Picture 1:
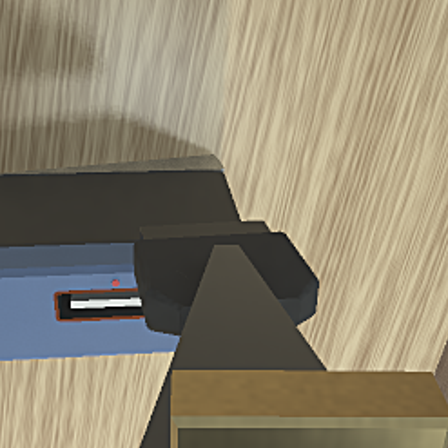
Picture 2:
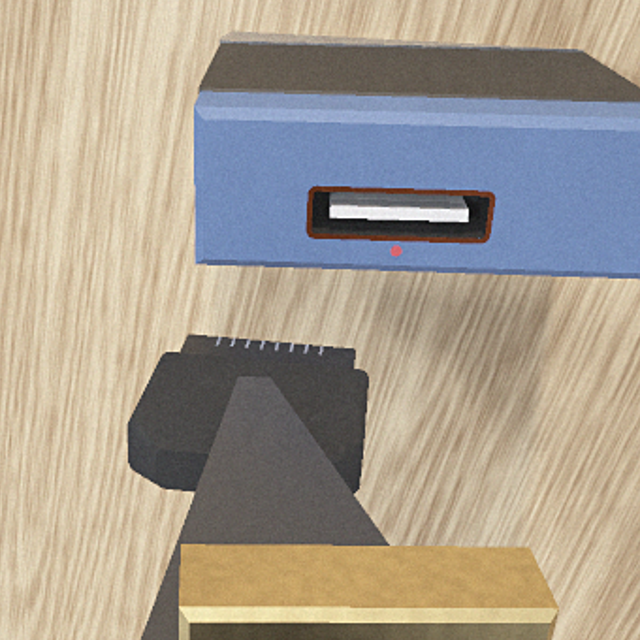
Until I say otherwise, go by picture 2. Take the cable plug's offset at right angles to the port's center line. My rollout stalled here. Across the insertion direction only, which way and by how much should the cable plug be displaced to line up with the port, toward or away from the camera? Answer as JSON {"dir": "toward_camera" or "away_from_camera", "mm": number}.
{"dir": "toward_camera", "mm": 21.5}
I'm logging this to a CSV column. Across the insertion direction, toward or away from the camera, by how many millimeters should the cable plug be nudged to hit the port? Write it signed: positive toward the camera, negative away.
21.5
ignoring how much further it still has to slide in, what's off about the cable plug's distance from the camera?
it's too far
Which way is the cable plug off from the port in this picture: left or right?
left
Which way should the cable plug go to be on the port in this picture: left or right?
right
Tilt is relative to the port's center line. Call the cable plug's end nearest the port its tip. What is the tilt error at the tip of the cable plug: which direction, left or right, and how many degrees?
Right, 5.3°
